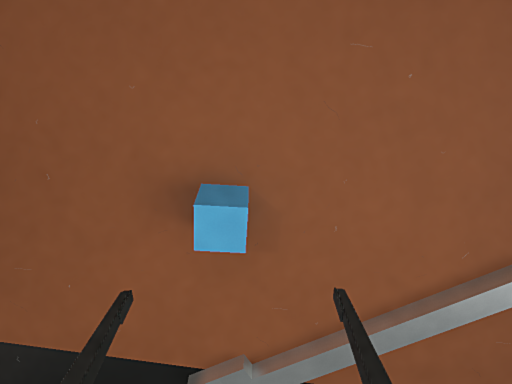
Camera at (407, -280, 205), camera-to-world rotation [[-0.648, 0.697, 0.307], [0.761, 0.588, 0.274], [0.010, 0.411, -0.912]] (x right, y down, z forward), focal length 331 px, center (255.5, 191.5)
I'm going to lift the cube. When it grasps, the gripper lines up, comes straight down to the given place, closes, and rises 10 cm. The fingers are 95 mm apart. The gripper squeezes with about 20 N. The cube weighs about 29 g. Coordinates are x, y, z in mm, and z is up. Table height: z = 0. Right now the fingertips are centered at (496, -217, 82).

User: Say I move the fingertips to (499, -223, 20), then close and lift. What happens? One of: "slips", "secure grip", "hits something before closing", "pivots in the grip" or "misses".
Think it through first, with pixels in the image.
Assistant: Open fingertips: (154, 226) and (303, 224)
Their height above the table: 20 mm
Way in: clear.
The fingers overlap it by 11 mm from their tips.
Width at the pads: 31 mm
Once gripped, the pads press on it head-on.
Weight: about 29 g
Center of mass: (222, 217), 4 mm horizontally from the middle of where it's gripped
The pads can hold that.
Answer: secure grip
